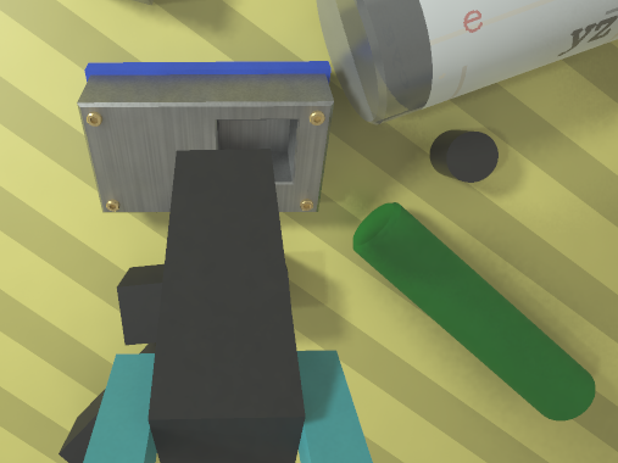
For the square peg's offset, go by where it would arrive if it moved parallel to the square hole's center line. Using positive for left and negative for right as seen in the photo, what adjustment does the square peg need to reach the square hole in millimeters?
-10.5 mm
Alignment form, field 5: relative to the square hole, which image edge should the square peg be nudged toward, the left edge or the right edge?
Right edge
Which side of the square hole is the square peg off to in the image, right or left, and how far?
Left, 10.5 mm
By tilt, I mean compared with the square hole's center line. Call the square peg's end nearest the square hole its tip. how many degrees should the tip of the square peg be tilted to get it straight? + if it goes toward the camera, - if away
-3°
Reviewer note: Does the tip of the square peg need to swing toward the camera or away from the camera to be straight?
The tip needs to swing 3° away from the camera.
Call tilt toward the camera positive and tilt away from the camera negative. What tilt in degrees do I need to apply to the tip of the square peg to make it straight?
-3°
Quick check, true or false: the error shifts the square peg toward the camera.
True
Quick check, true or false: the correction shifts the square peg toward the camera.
False
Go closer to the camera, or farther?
Farther.
